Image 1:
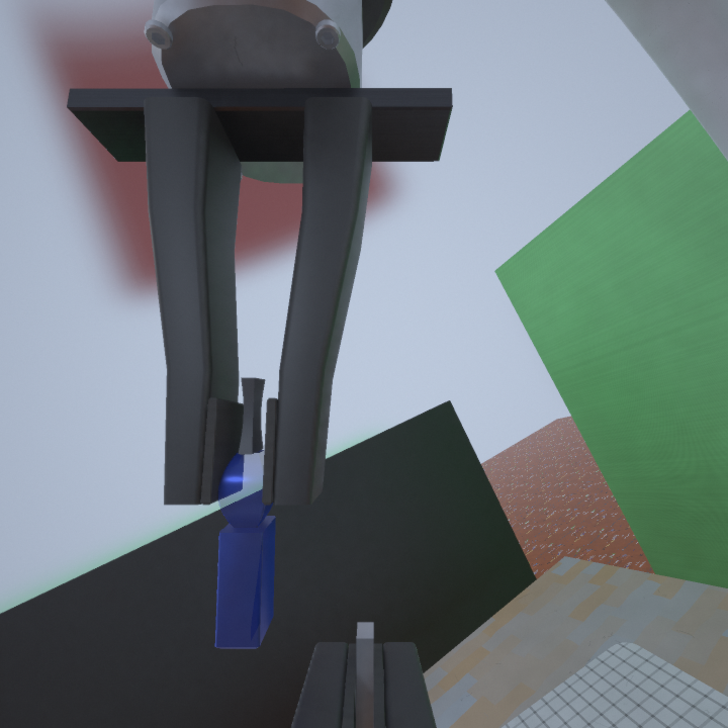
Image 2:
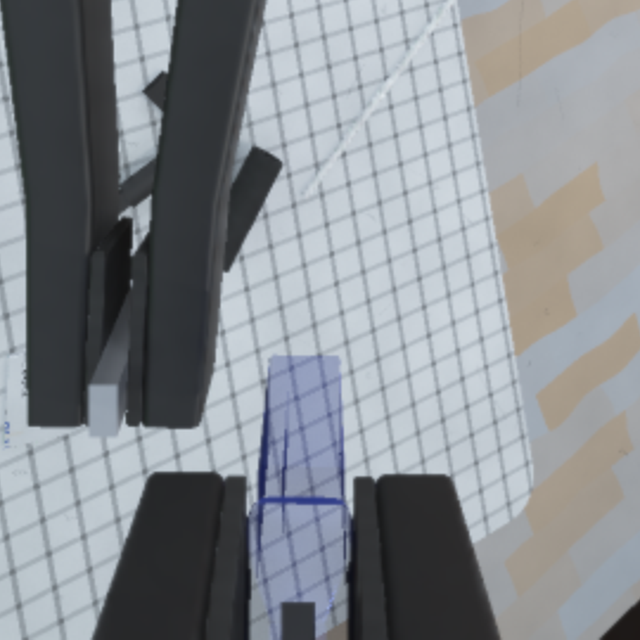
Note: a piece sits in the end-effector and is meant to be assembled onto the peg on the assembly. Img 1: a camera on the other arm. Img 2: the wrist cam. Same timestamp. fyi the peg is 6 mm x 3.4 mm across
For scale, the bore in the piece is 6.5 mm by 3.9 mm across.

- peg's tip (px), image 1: [365, 630]
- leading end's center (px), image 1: [245, 631]
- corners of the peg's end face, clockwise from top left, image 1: [357, 622], [373, 622], [373, 638], [356, 638]
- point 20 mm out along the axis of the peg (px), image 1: [365, 528]
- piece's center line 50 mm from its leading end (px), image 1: [253, 386]
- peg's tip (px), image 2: [103, 411]
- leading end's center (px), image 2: [304, 403]
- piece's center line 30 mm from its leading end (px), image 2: [299, 598]
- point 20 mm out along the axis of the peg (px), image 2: [55, 537]
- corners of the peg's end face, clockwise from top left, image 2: [89, 385], [117, 385], [116, 437], [88, 437]
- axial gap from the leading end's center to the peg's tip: 0.3 mm
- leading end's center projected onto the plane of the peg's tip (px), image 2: [304, 401]
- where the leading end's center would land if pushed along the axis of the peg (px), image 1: [245, 633]
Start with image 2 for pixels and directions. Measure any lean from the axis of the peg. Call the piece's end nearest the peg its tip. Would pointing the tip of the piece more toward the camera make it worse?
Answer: No
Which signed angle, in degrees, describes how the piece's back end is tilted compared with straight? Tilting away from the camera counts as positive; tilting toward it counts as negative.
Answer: -3°
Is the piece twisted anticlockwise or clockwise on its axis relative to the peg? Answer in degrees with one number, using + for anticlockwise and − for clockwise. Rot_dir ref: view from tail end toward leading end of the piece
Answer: 0
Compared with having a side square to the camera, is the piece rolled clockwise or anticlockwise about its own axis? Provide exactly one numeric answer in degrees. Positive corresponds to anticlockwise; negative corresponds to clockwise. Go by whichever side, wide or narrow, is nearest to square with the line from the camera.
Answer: 2
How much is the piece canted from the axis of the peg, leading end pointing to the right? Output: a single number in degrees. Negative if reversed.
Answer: 1
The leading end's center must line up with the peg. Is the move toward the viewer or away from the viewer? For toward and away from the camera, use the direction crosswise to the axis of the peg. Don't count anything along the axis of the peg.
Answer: away
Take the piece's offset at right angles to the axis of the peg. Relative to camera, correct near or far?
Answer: Far
